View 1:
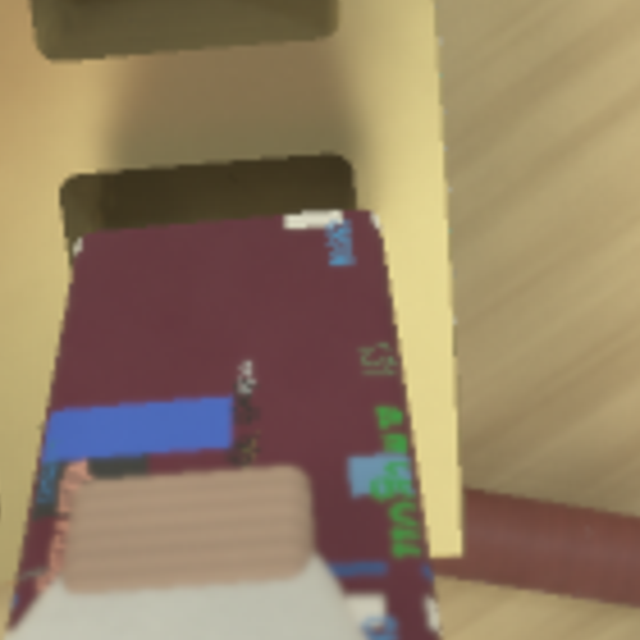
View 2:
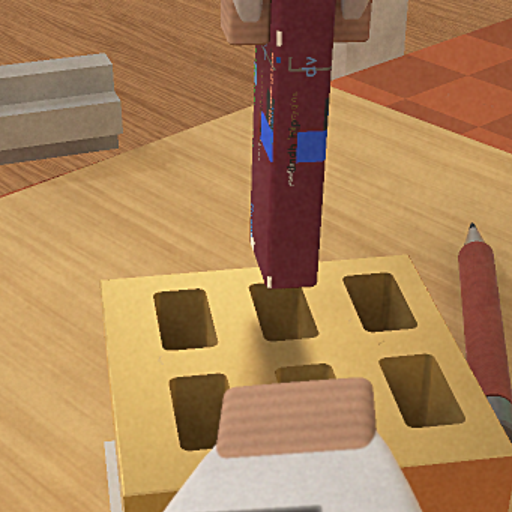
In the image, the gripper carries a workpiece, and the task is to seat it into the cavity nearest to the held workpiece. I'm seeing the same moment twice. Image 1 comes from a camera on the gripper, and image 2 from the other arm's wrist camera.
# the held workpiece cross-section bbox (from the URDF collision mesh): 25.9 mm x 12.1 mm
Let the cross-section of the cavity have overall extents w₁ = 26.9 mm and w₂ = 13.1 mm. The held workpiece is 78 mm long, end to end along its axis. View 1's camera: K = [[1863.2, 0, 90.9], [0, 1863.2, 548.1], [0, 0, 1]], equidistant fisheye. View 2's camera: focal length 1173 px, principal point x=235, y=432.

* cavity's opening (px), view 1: x=210, y=229
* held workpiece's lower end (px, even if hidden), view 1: x=233, y=280
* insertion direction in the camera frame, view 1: [0.10, -0.54, 0.84]
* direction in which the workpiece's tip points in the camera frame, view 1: [0.07, -0.56, 0.82]
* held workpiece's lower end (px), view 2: x=282, y=263
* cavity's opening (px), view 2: x=282, y=309
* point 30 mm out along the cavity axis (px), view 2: x=284, y=196
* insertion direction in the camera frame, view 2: [0.01, 0.79, 0.61]
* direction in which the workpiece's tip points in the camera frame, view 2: [-0.02, 0.81, 0.59]
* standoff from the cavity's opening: 11.4 mm
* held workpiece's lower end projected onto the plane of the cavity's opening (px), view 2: x=281, y=304
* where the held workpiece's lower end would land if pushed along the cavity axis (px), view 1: x=237, y=229
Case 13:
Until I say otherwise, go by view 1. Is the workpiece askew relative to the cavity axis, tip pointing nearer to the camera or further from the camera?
nearer
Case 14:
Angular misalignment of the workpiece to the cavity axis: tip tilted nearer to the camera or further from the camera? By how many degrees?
2° nearer
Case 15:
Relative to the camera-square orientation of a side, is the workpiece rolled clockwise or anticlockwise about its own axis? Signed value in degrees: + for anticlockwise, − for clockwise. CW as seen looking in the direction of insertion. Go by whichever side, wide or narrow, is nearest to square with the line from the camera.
6
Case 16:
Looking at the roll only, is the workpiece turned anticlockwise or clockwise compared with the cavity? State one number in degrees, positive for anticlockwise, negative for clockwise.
0
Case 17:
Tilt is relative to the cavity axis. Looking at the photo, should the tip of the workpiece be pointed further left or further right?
It should be pointed further right.
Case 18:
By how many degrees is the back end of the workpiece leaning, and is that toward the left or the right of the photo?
2°, toward the right.
